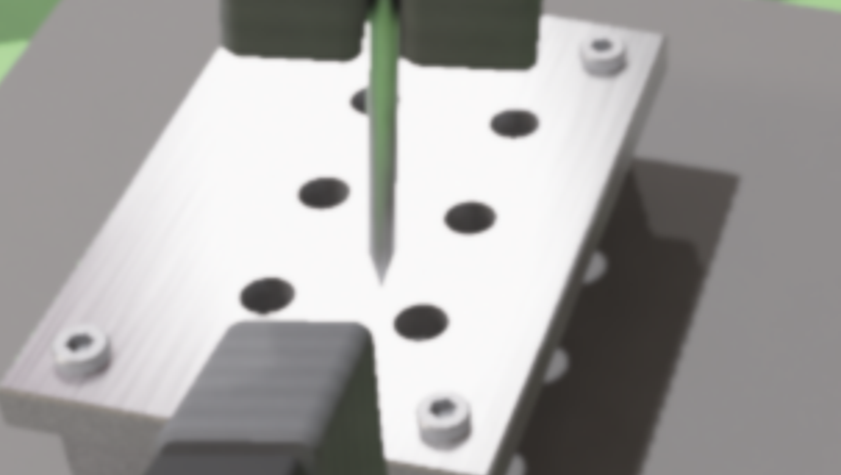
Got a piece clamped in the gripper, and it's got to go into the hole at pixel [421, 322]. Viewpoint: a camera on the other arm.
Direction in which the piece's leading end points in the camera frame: [-0.13, 0.77, 0.62]
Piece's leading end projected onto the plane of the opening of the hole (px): [391, 366]
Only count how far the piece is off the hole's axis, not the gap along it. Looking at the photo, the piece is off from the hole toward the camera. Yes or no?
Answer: Yes
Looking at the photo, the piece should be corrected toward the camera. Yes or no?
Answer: No
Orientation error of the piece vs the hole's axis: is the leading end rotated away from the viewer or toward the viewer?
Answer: Toward
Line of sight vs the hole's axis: 45.6°
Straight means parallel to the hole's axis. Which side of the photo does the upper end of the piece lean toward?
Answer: The right.
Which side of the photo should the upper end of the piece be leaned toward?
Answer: The left.
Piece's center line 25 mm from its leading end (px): [384, 28]
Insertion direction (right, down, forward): [-0.05, 0.71, 0.70]
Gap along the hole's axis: 9.5 mm
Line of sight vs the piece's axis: 51.7°
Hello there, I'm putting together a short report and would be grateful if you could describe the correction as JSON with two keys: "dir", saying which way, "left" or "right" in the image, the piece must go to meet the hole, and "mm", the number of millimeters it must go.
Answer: {"dir": "right", "mm": 3.0}
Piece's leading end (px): [381, 287]
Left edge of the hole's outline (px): [390, 326]
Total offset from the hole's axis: 5.8 mm
